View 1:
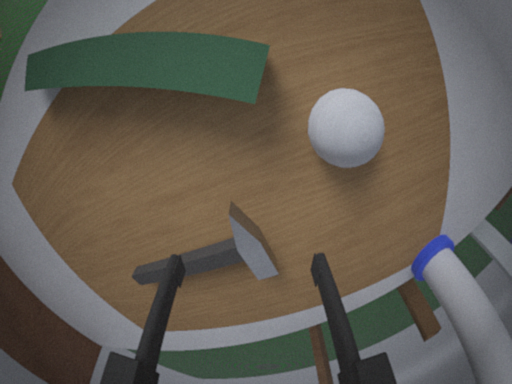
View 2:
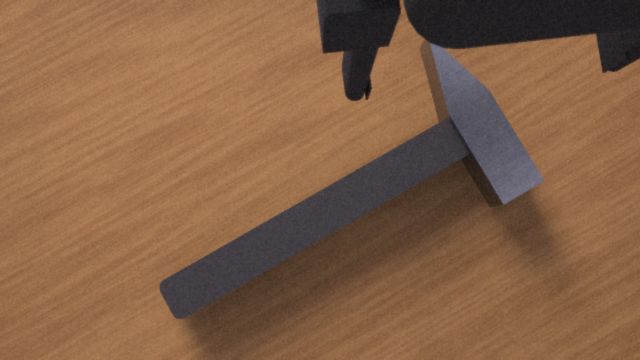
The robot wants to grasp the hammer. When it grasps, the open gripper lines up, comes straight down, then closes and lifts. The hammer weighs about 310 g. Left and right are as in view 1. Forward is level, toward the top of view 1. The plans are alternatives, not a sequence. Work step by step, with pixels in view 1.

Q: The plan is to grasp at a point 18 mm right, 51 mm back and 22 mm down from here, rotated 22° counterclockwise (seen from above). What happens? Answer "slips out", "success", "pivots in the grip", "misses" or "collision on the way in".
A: Open fingertips: (222, 291) and (314, 266)
Their height above the table: 31 mm
Way in: clear.
Between the pads: nothing. They close 8 mm short of it.
Answer: misses

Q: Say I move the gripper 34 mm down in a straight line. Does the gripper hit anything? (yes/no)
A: Path of the gripper's tip: (247, 264) to (247, 235)
Height above the table: 52 mm to 18 mm
Nothing is in the way.
Answer: no

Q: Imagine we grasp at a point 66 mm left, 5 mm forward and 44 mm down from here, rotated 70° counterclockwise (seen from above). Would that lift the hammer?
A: Open fingertips: (174, 257) and (186, 177)
Their height above the table: 9 mm
Way in: a finger hits the hammer at (177, 264).
Answer: No

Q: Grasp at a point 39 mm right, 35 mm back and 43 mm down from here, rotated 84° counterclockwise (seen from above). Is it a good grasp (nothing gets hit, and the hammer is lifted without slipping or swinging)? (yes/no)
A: Open fingertips: (277, 283) and (296, 215)
Their height above the table: 9 mm
Way in: clear.
The fingers overlap it by 13 mm from their tips.
They only catch its edge, so the first finger pushes it aside.
Answer: no

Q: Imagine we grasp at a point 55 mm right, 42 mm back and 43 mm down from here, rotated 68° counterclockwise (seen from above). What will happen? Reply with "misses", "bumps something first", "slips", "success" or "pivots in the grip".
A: Open fingertips: (280, 285) and (325, 223)
Their height above the table: 9 mm
Way in: clear.
Between the pads: nothing. They close 10 mm to the side of it.
Answer: misses

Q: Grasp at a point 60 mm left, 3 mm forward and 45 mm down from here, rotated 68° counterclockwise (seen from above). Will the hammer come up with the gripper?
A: Open fingertips: (177, 257) and (196, 179)
Their height above the table: 7 mm
Way in: a finger hits the hammer at (177, 264).
Answer: No.

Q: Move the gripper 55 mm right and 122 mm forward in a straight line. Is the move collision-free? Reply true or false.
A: Path of the gripper's tip: (247, 264) to (347, 89)
Height above the table: 52 mm to 52 mm
Nothing is in the way.
Answer: true
